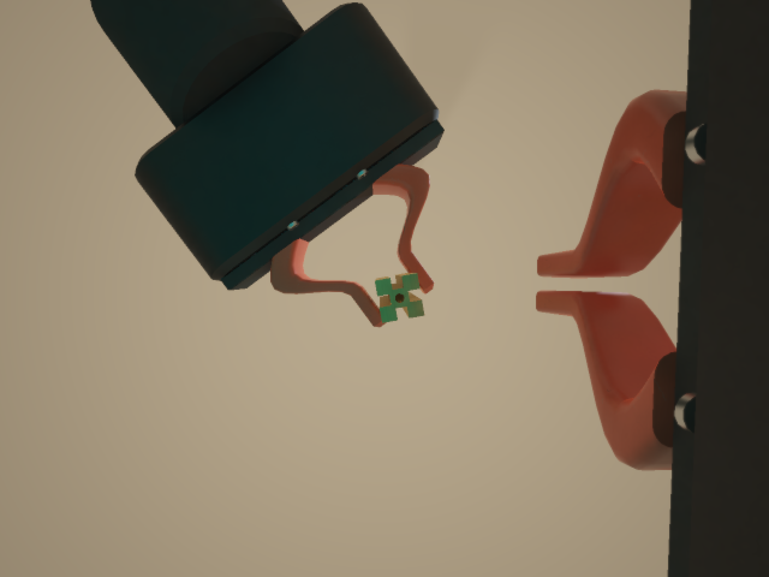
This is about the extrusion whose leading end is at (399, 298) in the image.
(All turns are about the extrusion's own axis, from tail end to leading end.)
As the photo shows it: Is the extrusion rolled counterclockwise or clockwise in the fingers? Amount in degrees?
26° clockwise
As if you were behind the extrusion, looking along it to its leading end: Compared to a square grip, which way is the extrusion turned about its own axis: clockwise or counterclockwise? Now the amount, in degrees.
26° counterclockwise
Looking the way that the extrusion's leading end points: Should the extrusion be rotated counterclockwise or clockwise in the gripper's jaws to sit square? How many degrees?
26° clockwise
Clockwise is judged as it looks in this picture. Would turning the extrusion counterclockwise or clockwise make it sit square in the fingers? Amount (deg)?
26° counterclockwise
